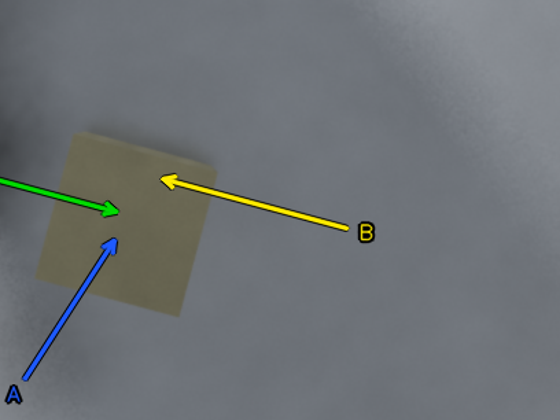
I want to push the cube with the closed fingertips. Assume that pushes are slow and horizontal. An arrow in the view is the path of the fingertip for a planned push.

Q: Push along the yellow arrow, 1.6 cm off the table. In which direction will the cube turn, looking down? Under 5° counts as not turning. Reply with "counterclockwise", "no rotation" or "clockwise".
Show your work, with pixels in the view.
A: The push goes from [346, 228] to [163, 179].
In the view, it goes mostly left.
The center of mass is at [128, 217].
The push's line passes above the center of mass.
Pushing left, above the center of mass, turns it counterclockwise.
Answer: counterclockwise
